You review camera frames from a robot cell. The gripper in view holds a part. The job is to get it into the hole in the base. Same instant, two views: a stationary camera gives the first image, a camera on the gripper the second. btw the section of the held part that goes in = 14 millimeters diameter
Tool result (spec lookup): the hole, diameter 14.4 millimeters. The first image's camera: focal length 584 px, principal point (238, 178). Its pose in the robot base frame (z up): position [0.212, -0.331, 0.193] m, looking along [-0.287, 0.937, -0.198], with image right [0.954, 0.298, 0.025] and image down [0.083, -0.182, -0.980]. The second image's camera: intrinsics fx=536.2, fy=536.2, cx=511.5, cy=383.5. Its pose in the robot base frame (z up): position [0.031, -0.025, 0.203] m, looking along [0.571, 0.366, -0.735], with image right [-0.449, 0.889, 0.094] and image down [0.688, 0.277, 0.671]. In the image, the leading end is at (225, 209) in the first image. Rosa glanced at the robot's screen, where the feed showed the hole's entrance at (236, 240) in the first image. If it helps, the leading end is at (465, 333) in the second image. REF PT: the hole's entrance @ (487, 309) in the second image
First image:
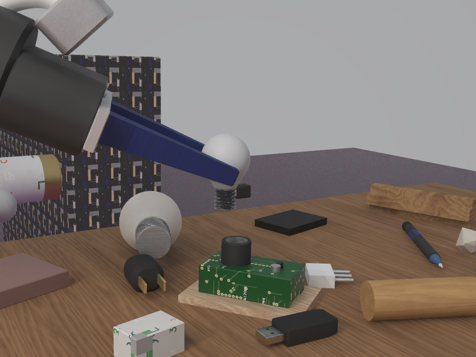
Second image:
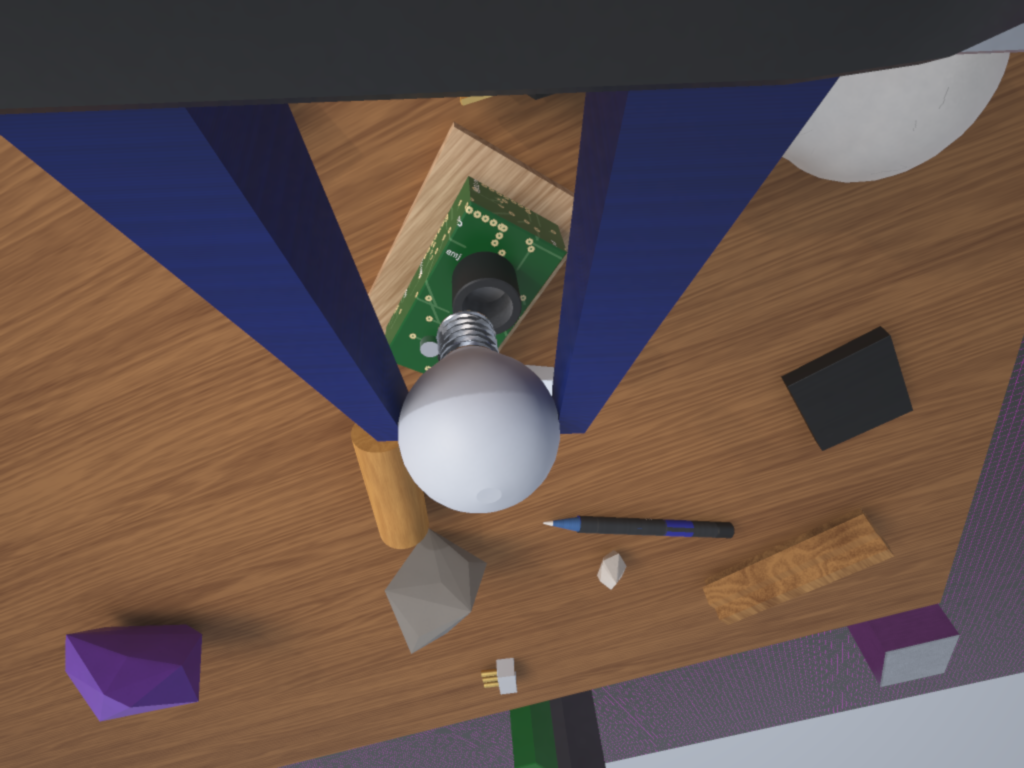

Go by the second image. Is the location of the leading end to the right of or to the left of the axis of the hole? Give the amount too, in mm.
left, 6.0 mm

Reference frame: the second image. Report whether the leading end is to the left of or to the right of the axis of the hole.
left
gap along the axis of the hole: 22.5 mm

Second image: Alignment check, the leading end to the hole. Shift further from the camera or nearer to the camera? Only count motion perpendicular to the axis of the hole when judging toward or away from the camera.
further

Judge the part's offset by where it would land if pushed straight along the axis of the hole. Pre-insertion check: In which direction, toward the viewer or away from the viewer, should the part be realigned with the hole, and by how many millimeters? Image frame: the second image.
Away from the viewer, 8.9 mm

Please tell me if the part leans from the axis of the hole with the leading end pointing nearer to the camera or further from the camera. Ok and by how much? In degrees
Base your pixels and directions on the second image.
0°
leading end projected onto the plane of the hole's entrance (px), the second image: (463, 283)
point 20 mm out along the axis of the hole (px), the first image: (237, 210)
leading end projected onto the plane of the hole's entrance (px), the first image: (224, 243)
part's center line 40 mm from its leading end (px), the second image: (484, 462)
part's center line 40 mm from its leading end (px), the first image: (225, 146)

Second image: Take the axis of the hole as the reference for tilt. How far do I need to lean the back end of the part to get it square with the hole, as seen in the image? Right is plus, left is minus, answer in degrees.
-3°

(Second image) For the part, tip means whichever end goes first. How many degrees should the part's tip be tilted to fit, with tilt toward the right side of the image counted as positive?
3°
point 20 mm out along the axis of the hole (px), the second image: (492, 353)
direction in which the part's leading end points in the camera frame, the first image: [-0.01, 0.99, 0.15]
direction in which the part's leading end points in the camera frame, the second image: [-0.15, -0.66, 0.74]
